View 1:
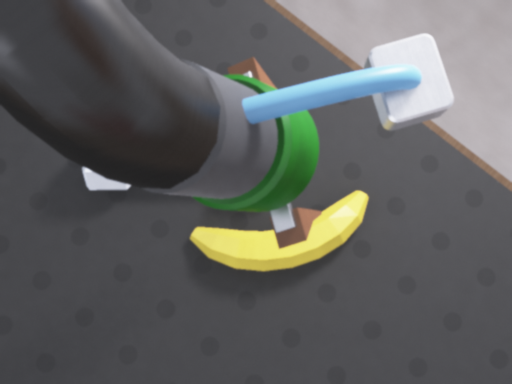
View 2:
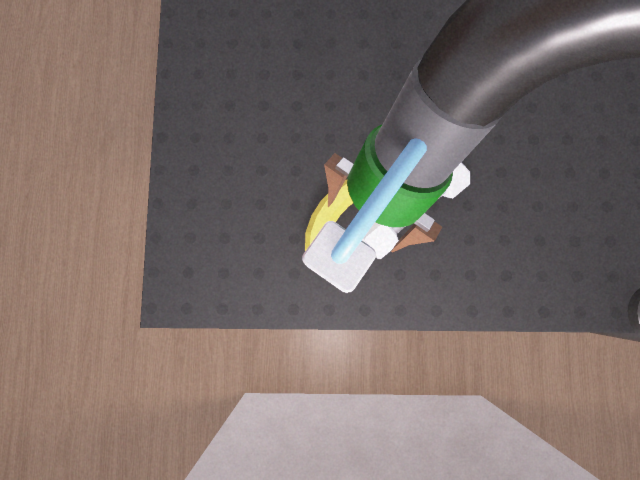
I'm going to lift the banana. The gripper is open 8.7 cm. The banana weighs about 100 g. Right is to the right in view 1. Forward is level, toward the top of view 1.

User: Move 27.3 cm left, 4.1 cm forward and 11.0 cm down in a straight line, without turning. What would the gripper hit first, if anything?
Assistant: Nothing
